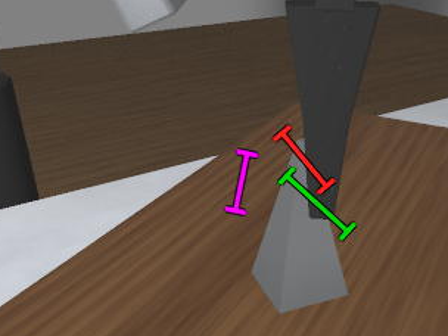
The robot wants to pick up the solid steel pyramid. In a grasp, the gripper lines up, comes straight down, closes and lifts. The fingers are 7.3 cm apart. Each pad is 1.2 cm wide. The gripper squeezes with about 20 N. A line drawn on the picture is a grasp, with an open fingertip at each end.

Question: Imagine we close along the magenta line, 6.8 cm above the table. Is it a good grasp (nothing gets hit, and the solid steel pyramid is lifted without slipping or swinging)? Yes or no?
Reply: No
